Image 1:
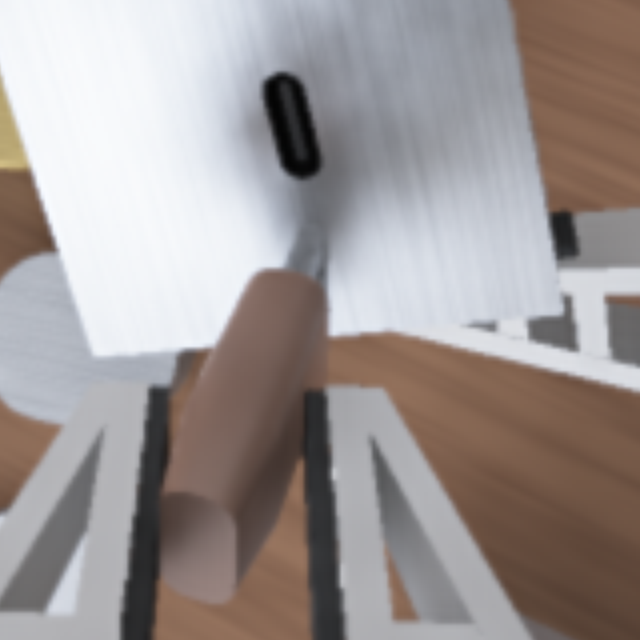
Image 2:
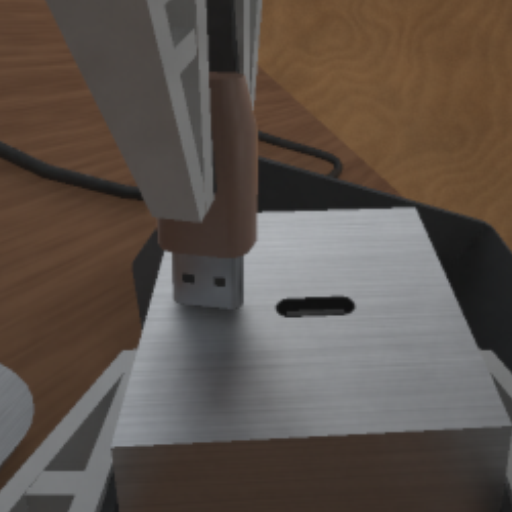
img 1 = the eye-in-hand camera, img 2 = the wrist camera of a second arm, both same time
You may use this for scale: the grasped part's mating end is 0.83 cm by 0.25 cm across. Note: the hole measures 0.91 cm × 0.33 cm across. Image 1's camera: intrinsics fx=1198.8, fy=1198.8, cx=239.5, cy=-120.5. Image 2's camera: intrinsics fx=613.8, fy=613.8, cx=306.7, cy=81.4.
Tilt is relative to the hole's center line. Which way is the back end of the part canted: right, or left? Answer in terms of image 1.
It's canted left.
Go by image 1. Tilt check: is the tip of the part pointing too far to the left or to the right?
right
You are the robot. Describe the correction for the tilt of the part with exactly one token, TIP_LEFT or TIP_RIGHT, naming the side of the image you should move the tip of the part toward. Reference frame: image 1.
TIP_LEFT
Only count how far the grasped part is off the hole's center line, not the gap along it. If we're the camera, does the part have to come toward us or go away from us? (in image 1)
toward us
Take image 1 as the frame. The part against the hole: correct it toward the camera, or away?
toward the camera
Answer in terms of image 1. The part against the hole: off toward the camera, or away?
away
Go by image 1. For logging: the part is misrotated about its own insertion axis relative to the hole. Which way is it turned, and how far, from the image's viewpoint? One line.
clockwise 14 degrees
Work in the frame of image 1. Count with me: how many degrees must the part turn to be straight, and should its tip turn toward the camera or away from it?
2 degrees, away from the camera.
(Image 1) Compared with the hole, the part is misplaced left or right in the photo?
Right
